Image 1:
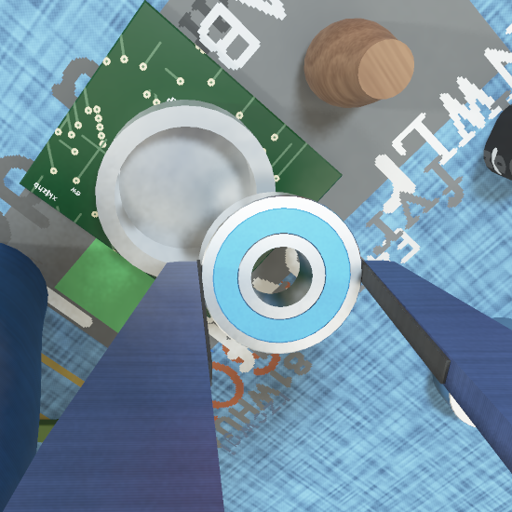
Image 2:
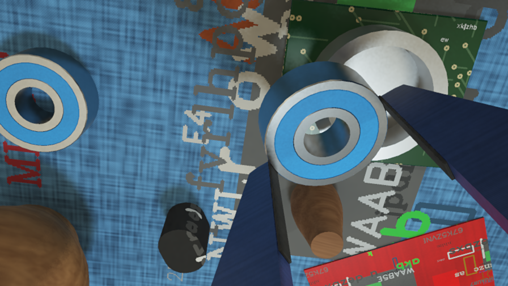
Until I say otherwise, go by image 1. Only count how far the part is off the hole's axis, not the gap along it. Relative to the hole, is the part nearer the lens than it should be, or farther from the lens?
Farther
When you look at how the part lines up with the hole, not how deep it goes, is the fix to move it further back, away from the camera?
No
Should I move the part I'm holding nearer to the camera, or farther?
I should move it nearer.
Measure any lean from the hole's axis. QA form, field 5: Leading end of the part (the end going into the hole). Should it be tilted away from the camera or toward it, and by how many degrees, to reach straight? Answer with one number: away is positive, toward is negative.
-12°
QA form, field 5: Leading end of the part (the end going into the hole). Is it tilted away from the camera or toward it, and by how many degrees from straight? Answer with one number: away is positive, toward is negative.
12°
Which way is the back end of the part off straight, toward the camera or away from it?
Toward the camera, by 12°.
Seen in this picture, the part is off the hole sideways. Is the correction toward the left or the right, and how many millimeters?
Toward the left, 16.8 mm
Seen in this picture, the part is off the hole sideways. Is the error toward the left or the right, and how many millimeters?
Toward the right, 16.8 mm
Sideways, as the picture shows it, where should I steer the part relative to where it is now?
Further left
